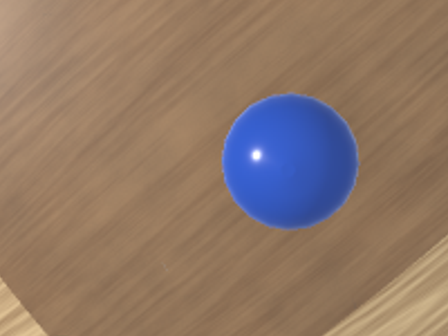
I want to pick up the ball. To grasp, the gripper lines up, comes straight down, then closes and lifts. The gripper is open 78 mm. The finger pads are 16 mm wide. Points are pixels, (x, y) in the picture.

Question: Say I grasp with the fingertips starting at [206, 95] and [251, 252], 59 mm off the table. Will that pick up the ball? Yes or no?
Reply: No
